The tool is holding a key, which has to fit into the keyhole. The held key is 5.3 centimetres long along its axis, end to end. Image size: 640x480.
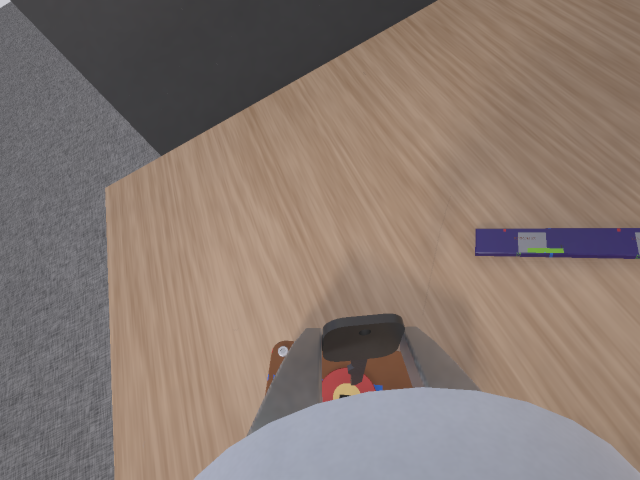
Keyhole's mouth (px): (347, 398)
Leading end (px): (352, 382)
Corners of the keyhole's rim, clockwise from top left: (339, 394), (355, 395), (354, 402), (339, 400)
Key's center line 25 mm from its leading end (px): (358, 357)
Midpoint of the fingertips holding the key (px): (361, 338)
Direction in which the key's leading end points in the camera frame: [-0.01, 0.64, 0.77]
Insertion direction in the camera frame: [0.00, 0.50, 0.87]
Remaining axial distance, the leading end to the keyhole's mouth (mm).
Hard to tell when looking along the axis: roughly 5 to 25 mm. A side view would settle it.
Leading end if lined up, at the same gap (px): (349, 391)
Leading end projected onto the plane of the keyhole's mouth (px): (350, 390)
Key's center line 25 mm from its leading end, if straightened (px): (357, 369)
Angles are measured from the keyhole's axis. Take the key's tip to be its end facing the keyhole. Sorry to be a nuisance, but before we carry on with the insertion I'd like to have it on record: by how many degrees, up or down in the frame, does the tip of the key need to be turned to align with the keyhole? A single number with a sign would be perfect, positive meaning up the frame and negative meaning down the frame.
+10°
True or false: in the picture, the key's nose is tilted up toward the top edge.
False
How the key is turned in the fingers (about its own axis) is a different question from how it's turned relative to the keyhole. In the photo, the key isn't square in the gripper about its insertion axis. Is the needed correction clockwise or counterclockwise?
Clockwise
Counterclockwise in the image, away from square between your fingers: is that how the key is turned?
Yes
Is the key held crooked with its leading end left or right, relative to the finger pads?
Left
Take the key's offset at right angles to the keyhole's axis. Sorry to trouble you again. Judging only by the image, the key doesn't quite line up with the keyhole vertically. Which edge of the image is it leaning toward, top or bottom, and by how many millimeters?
Top, 3.4 mm
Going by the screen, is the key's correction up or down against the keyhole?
The correction is down on the screen.
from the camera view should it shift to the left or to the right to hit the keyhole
to the left
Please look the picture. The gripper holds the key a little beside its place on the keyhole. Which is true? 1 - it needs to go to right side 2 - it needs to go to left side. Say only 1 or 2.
2
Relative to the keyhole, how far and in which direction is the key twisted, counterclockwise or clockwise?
It's twisted 12° counterclockwise.
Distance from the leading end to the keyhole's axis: 3.7 mm
